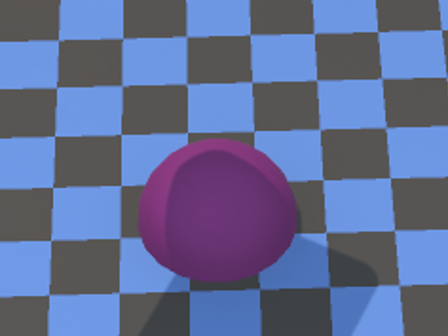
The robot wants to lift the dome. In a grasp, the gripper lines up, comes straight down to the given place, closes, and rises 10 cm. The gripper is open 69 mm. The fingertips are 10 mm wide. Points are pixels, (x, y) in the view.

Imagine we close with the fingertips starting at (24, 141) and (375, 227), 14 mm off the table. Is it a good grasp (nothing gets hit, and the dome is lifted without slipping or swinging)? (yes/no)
no
